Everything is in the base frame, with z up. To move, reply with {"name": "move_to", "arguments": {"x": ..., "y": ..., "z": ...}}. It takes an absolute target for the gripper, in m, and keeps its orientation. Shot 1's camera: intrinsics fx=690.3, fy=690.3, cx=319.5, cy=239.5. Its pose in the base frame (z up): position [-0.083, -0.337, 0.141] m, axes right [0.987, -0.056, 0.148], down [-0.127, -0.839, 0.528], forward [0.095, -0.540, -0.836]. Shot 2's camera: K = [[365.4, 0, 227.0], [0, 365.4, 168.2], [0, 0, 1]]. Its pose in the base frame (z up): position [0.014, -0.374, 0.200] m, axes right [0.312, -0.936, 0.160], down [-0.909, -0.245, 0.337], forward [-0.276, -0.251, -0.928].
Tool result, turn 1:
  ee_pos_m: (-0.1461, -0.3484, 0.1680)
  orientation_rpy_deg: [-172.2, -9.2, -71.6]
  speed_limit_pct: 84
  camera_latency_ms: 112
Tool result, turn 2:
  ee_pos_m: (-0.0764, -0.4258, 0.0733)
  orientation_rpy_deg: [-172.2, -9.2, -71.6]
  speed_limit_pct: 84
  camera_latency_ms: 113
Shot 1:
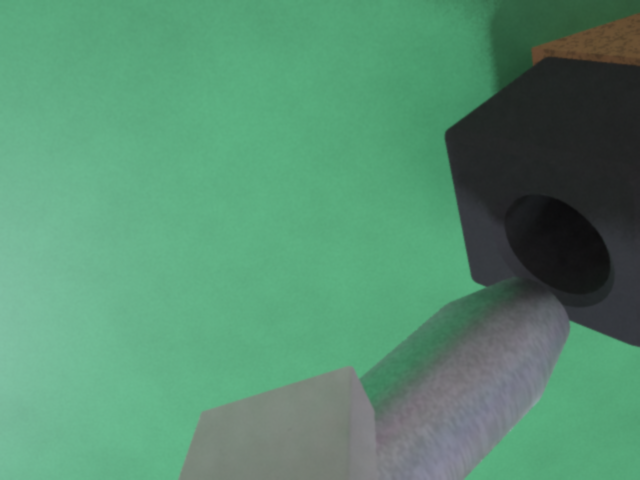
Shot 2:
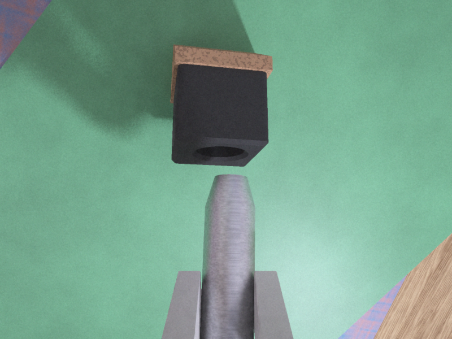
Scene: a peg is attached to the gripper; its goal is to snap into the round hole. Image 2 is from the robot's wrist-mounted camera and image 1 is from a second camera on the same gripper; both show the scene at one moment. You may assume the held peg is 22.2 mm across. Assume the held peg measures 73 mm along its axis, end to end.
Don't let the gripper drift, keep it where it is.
{"name": "move_to", "arguments": {"x": -0.0764, "y": -0.4258, "z": 0.0733}}

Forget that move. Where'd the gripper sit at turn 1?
(-0.1461, -0.3484, 0.1680)
